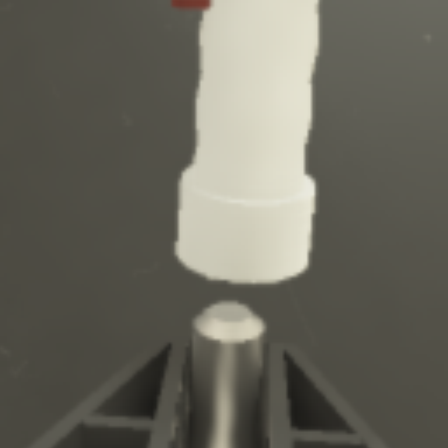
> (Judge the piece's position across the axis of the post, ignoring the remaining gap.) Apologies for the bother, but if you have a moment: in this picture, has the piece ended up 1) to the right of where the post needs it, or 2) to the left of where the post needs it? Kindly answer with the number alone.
1
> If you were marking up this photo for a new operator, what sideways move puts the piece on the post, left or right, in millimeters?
Left, 1 mm
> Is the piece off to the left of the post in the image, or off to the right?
It's off to the right.
